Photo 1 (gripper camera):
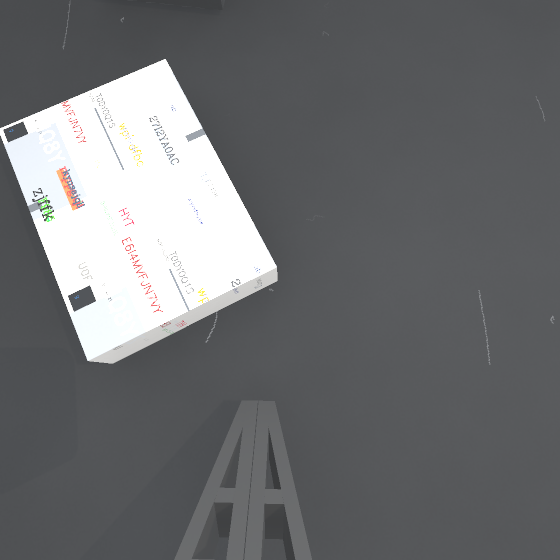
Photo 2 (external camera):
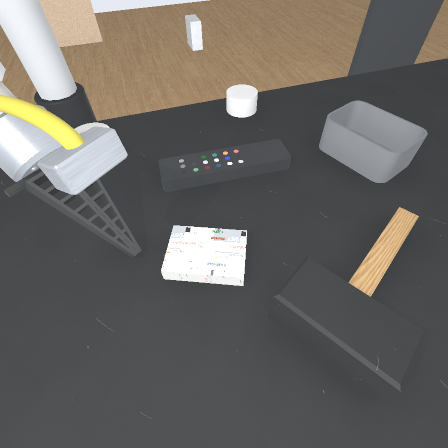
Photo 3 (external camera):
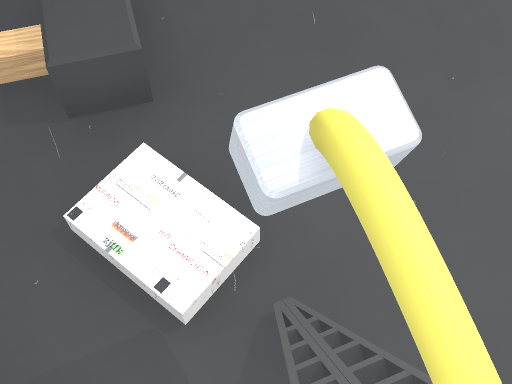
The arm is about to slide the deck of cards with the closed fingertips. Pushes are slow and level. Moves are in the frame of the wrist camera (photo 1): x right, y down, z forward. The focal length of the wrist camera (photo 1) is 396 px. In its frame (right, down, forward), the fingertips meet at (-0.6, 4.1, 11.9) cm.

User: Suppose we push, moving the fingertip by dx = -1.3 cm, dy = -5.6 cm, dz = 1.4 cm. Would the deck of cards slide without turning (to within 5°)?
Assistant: No

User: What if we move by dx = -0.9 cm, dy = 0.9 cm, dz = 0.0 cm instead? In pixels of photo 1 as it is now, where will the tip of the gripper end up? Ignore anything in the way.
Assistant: (229, 444)

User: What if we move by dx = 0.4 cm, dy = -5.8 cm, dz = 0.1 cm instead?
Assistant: (271, 222)

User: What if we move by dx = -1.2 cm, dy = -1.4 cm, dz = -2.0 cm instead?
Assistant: (204, 387)
